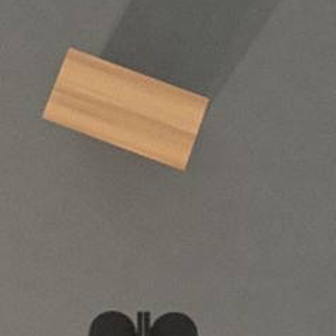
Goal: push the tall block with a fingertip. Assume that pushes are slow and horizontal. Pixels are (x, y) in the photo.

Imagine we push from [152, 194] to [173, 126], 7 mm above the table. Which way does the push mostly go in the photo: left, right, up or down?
up

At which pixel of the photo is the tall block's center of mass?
[128, 114]

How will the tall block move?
It slides, and turns counterclockwise by about 20° (seen from above).
